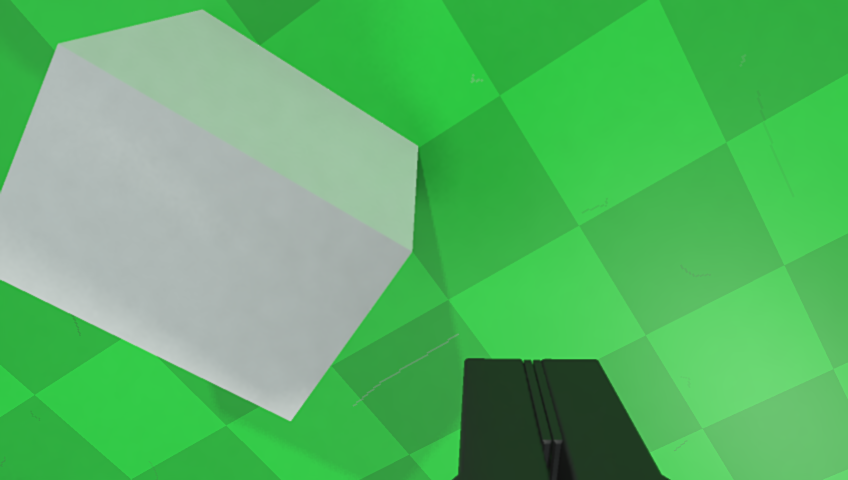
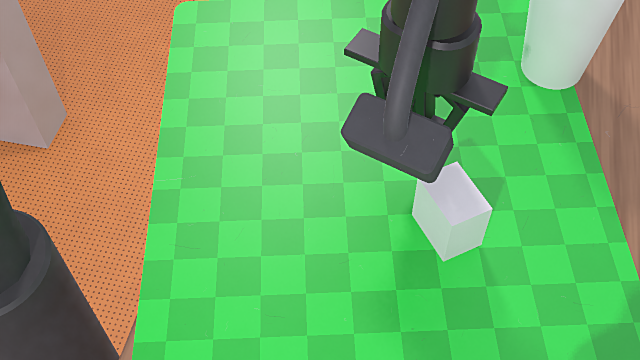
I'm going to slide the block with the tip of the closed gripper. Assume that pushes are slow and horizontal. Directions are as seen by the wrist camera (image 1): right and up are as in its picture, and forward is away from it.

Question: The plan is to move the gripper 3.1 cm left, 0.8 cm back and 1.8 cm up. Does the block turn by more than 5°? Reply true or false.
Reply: false

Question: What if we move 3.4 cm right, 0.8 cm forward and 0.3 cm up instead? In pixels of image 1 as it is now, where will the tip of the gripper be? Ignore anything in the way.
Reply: (717, 357)

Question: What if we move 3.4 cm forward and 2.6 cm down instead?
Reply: (502, 470)

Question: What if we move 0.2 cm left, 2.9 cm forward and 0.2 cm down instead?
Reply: (493, 361)
